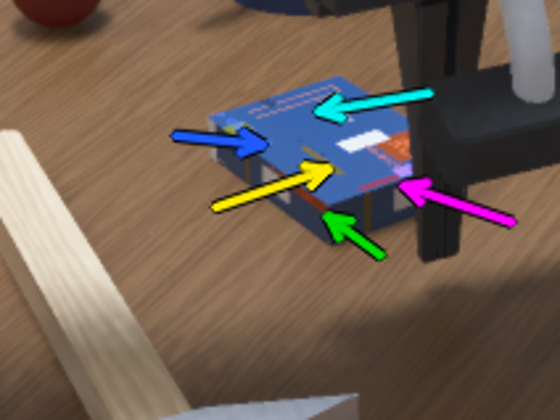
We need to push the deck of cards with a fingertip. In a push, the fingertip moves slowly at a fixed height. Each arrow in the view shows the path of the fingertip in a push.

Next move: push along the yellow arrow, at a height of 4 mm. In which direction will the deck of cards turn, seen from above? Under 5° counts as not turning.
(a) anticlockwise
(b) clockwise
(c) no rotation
c
